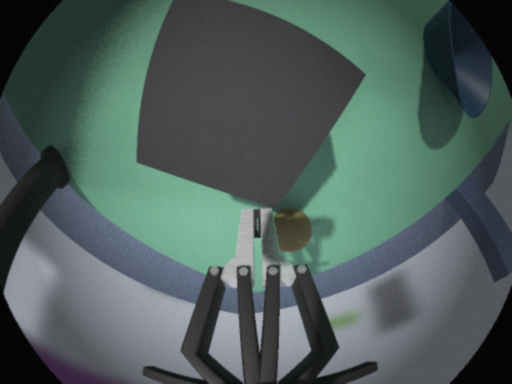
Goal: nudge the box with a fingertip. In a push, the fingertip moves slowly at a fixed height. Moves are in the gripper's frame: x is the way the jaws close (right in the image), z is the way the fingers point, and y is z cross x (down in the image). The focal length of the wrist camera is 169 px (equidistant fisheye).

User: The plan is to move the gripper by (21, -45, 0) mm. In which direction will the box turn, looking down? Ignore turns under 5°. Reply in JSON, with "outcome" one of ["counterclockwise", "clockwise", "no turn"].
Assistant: {"outcome": "counterclockwise"}

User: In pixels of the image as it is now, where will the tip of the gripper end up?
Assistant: (293, 161)

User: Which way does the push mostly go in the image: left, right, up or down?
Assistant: up
